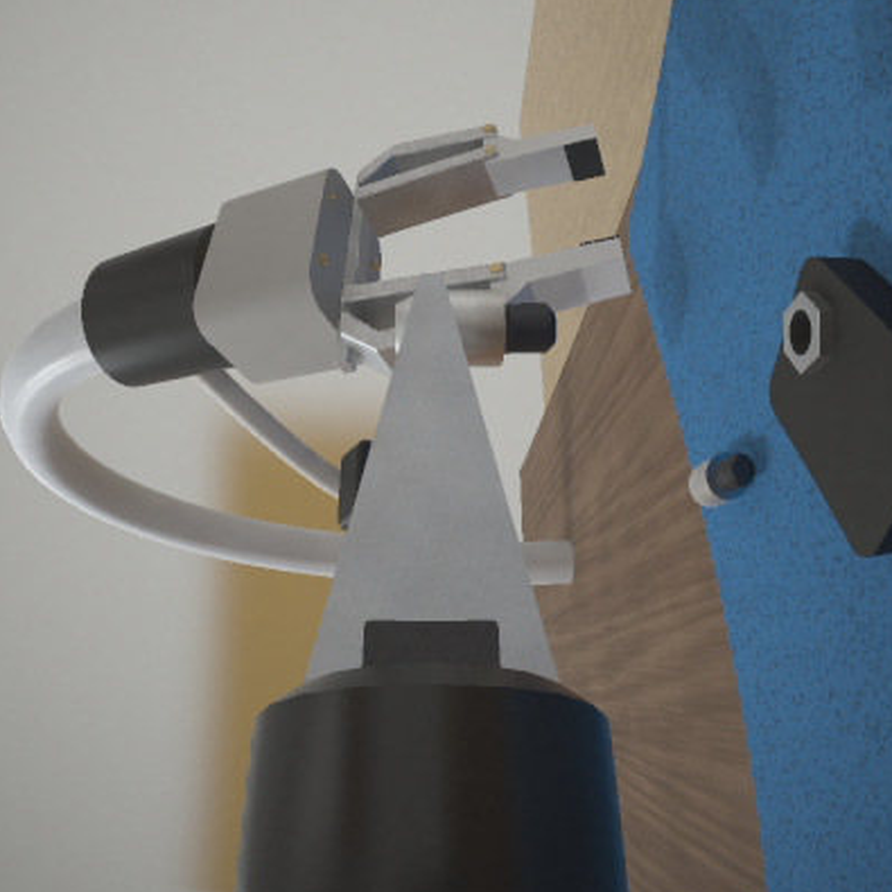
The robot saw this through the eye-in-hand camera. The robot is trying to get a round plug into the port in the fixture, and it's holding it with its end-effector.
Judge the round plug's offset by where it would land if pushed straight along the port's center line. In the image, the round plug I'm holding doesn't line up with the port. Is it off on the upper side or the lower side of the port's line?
upper
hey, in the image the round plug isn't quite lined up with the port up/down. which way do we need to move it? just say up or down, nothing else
down
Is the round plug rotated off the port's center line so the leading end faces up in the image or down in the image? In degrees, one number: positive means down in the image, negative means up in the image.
0
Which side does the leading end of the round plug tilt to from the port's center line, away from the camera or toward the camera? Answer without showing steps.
away
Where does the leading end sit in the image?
x=552, y=328
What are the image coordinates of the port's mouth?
x=800, y=332
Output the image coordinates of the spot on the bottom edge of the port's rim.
x=800, y=355
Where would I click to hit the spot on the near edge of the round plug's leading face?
x=556, y=328
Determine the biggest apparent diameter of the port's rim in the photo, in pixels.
46 px
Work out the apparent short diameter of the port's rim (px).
22 px
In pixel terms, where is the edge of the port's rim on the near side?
x=811, y=332
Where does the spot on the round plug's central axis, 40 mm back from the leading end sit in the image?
x=396, y=329
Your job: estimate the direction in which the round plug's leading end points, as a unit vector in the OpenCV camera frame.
[1.00, -0.01, 0.06]
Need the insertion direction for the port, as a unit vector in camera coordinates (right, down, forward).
[1.00, 0.00, 0.00]
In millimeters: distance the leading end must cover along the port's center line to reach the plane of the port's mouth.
72.6 mm
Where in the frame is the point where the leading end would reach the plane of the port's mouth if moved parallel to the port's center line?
x=800, y=327
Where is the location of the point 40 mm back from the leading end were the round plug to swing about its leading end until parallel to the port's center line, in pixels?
x=396, y=328
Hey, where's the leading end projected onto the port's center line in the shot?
x=552, y=333
